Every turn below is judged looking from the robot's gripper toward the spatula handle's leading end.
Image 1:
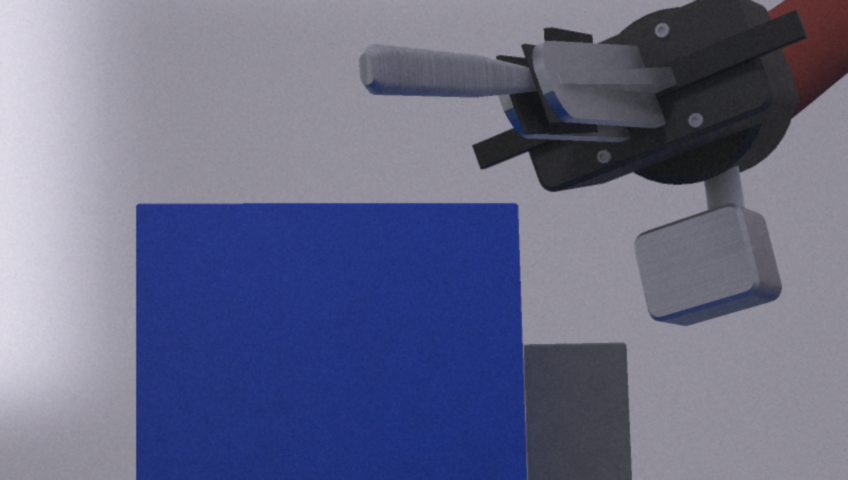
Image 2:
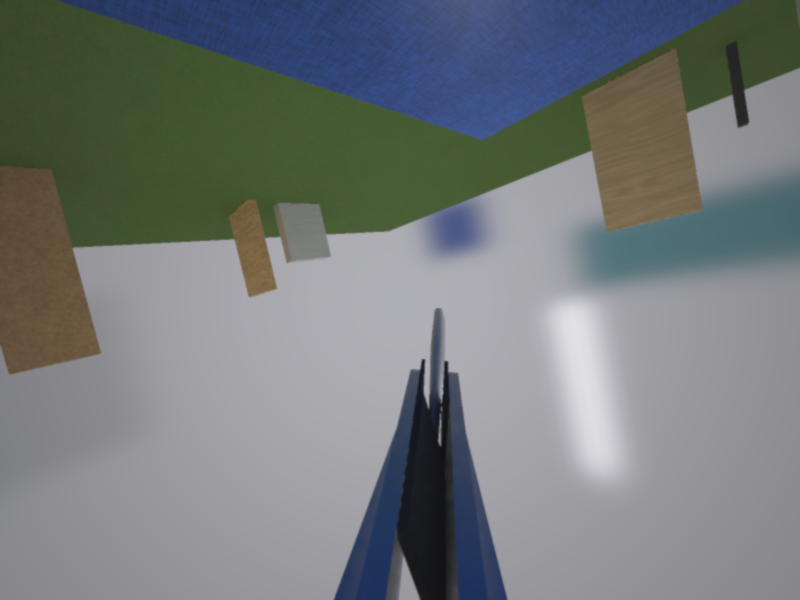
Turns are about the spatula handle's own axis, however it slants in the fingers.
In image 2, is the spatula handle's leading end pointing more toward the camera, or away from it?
Away
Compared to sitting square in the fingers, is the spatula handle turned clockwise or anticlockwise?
Anticlockwise
